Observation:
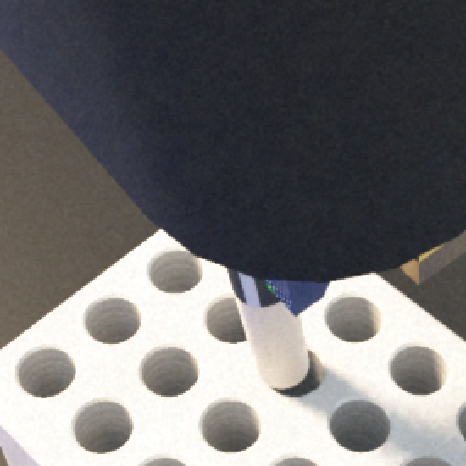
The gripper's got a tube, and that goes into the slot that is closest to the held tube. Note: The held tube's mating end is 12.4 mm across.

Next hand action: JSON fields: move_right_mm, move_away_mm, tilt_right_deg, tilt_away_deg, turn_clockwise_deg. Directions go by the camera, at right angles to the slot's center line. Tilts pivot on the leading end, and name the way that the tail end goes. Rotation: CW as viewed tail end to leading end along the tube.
{"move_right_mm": 2.8, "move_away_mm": -0.3, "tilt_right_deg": 6, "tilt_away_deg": 6, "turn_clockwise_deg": 0}

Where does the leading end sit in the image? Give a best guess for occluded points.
(283, 366)

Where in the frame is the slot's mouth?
(295, 369)

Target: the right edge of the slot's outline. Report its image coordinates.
(324, 369)

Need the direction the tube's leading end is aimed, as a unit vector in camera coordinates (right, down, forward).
[0.12, 0.50, 0.86]

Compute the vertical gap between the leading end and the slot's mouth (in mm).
1 mm

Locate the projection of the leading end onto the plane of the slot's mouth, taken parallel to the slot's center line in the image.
(283, 368)

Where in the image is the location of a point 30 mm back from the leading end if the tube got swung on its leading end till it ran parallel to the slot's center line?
(283, 290)

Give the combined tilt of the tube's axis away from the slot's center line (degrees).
8.3°

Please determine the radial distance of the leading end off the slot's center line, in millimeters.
3 mm
